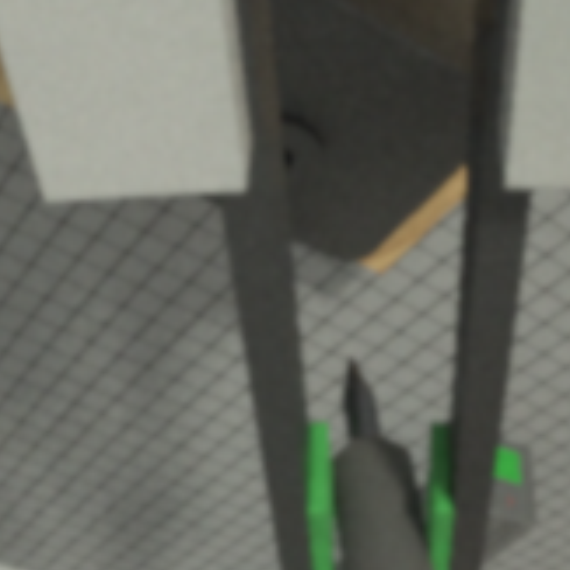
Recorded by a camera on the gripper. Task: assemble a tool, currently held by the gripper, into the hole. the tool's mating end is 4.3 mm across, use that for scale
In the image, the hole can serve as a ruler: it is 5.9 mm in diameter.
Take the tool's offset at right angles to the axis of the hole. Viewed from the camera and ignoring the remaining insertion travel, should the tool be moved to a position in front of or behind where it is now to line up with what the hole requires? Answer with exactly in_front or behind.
behind
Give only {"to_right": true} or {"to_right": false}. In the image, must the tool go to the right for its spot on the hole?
{"to_right": false}
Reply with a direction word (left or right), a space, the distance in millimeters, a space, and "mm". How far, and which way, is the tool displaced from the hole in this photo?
right 11.5 mm
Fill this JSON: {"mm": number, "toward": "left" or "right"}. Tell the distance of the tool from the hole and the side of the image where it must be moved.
{"mm": 11.5, "toward": "left"}
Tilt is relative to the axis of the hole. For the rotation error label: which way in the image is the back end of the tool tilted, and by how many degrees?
Right, 8°
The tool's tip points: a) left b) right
a
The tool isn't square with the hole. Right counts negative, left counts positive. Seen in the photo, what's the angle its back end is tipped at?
-8°
